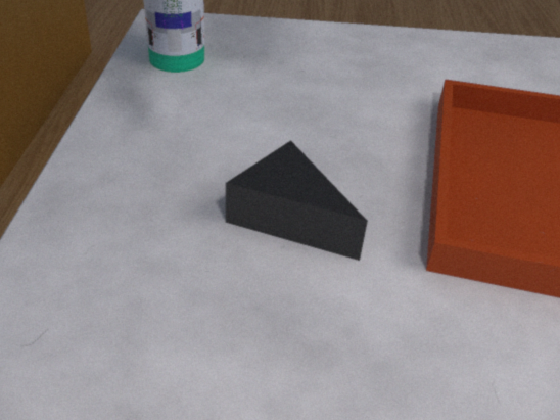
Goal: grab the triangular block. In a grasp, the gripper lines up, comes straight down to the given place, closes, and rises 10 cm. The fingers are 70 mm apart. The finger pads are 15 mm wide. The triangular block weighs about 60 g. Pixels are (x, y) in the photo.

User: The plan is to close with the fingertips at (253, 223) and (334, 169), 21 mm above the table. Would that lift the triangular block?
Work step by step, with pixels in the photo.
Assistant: Way in: clear.
The fingers overlap it by 10 mm from their tips.
Width at the pads: 40 mm
Once gripped, the pads press on it about 20° from head-on.
Weight: about 60 g
Center of mass: (291, 199), 3 mm horizontally from the middle of where it's gripped
The pads can hold that.
Answer: Yes
